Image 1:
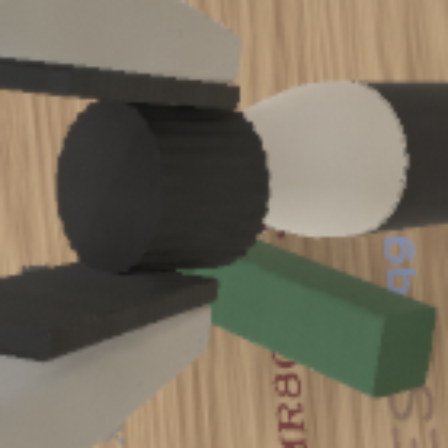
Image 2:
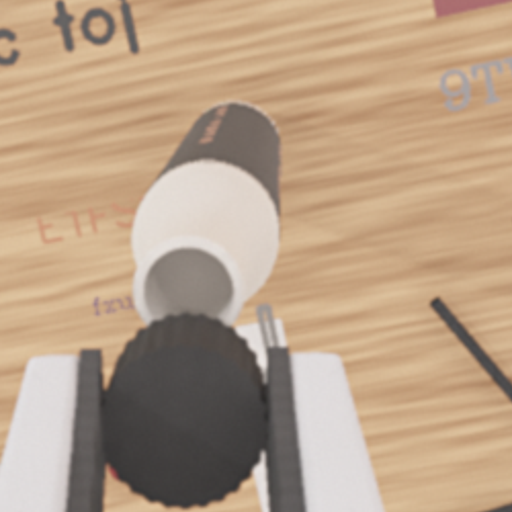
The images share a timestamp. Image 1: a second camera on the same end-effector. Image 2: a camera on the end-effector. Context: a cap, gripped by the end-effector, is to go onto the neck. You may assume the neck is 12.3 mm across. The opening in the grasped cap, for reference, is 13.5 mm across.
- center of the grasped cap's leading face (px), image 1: (213, 184)
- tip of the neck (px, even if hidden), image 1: (150, 171)
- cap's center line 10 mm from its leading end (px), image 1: (136, 185)
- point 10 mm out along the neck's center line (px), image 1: (75, 175)
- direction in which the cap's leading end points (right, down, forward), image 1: [0.69, 0.01, 0.73]
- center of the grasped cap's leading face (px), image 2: (188, 387)
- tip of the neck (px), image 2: (188, 291)
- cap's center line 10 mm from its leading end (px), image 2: (184, 416)
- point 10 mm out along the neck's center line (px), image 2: (180, 315)
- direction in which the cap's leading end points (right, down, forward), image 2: [0.03, -0.11, 0.99]
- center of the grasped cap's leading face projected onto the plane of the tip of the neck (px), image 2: (188, 385)
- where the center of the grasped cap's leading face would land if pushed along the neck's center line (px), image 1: (217, 184)

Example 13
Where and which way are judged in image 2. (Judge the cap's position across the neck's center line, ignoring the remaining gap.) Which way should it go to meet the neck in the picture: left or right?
Left

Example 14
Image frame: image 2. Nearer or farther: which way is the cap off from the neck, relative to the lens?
Farther

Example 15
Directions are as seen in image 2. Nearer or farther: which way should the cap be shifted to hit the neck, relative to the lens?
Nearer

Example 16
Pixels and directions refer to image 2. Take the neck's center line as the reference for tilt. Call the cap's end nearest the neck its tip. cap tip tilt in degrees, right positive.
-2

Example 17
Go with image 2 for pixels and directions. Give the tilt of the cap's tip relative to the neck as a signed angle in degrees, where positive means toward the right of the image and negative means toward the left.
-2°

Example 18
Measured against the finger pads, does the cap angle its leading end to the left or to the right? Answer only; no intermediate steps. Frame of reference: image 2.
right

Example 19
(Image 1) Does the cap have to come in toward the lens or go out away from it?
out

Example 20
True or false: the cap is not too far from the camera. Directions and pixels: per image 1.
True
